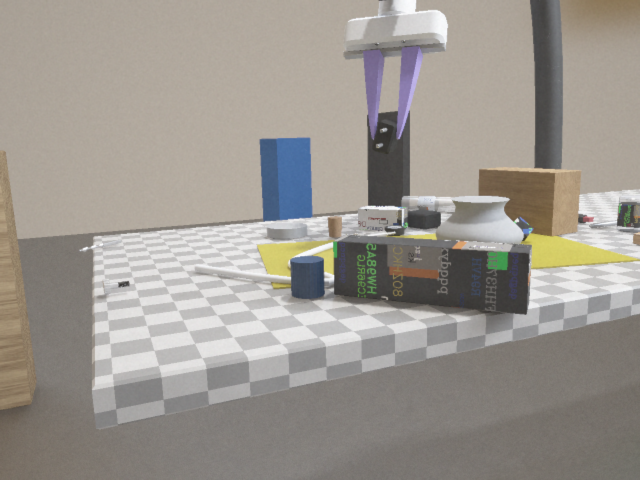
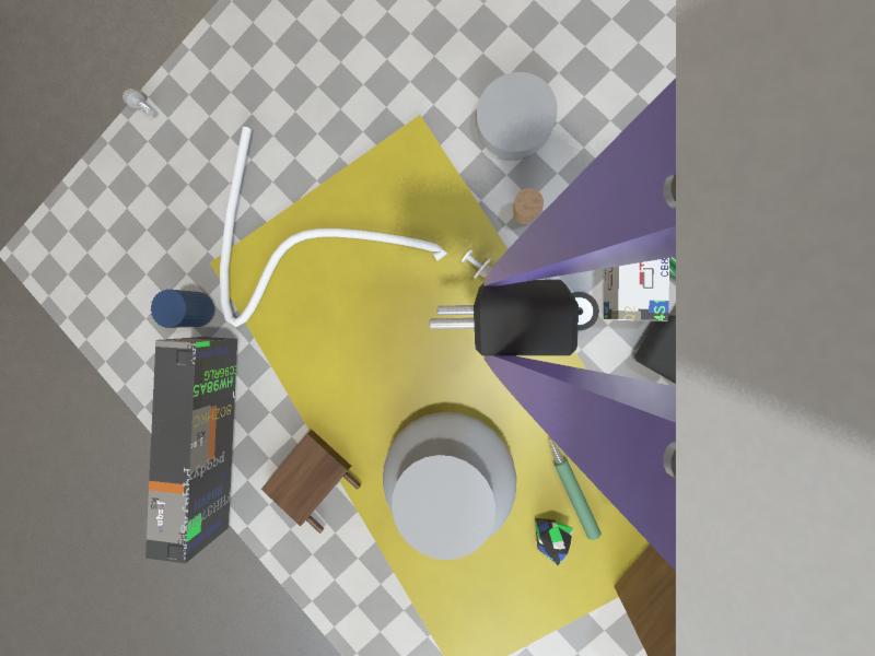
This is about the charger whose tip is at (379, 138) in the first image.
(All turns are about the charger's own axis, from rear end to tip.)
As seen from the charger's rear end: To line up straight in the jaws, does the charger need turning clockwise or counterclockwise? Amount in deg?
Clockwise, 17.6°

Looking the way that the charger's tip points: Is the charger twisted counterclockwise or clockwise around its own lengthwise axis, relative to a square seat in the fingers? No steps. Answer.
Counterclockwise

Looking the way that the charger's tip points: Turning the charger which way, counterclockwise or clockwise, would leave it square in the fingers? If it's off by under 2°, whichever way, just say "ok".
Clockwise

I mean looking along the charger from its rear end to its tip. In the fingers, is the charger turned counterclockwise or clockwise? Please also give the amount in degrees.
Counterclockwise, 17.6°
